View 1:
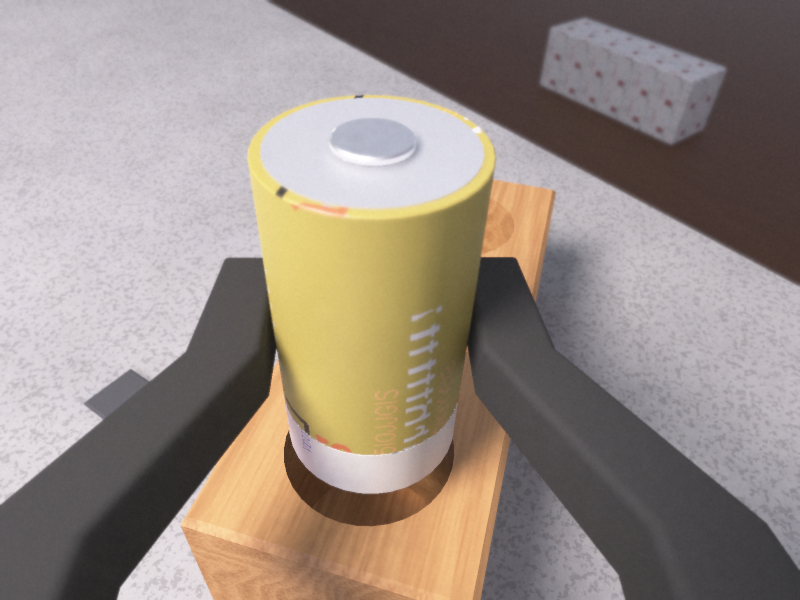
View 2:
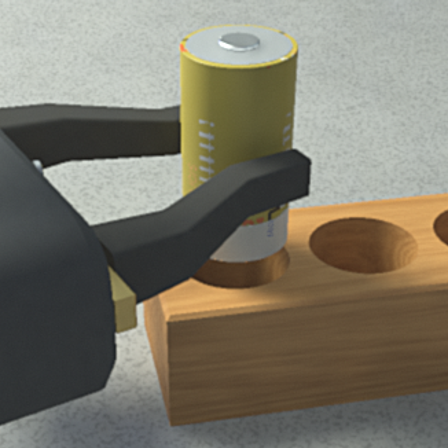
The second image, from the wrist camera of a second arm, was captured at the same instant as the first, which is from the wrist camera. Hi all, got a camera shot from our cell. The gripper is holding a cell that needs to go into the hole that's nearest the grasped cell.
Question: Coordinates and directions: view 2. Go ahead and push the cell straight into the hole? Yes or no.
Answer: Yes. It's lined up and straight, so slide it straight in.
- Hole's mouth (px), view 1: [369, 445]
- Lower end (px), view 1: [372, 420]
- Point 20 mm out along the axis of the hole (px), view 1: [369, 385]
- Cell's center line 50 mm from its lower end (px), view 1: [372, 214]
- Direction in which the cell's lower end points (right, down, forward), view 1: [-0.03, 0.74, 0.68]
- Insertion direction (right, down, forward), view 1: [-0.03, 0.74, 0.68]
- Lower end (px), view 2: [235, 234]
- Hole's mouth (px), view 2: [234, 258]
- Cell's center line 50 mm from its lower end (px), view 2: [238, 82]
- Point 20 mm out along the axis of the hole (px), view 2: [235, 203]
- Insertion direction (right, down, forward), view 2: [0.00, 0.78, 0.62]
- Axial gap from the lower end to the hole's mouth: 9.0 mm
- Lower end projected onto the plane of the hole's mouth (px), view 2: [234, 259]
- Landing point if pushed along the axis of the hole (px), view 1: [372, 445]
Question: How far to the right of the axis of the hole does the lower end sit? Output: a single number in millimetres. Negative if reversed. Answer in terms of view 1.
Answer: 0.6
